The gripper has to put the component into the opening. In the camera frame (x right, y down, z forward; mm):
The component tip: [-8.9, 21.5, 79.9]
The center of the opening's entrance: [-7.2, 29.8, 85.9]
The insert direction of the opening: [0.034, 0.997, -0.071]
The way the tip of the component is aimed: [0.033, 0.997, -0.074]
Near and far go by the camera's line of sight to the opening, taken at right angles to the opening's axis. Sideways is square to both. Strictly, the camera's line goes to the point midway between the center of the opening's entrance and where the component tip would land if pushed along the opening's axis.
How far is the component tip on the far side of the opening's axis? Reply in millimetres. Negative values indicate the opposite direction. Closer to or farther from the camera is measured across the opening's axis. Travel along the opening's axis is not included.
-6.3

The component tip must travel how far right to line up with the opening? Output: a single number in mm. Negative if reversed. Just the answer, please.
2.1

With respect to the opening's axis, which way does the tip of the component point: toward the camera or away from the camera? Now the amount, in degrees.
0 degrees
